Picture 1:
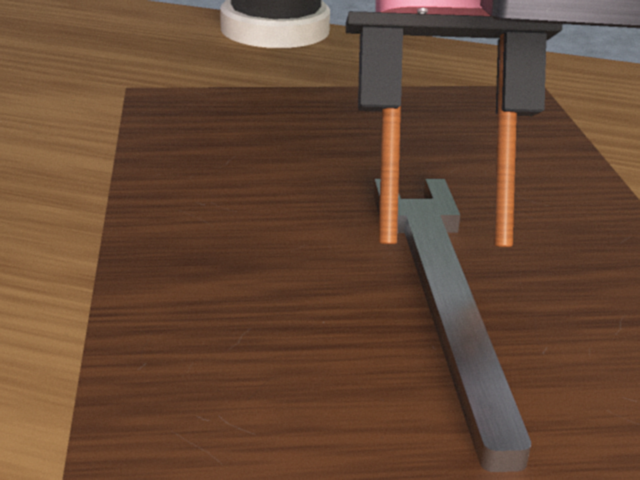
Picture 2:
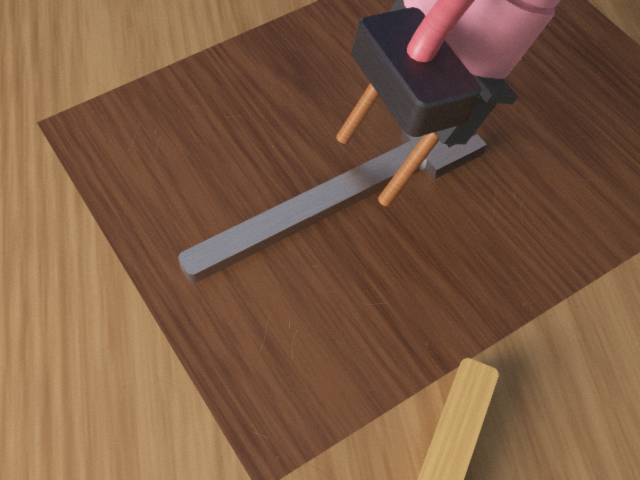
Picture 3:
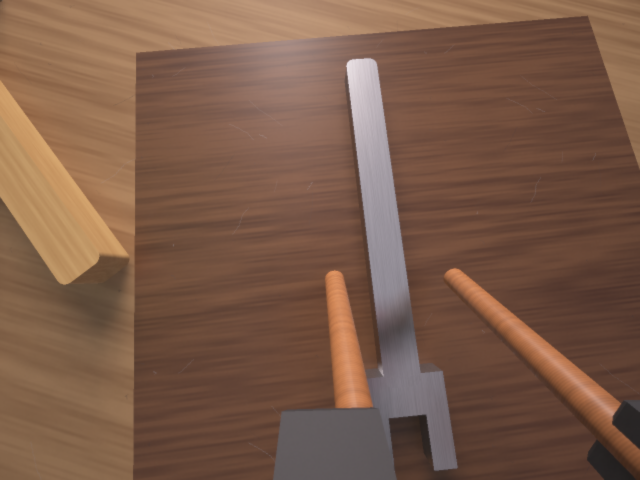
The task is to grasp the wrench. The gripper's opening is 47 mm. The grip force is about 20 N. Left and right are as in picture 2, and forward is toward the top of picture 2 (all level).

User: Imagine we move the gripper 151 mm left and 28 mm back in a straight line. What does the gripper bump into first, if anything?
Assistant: Nothing
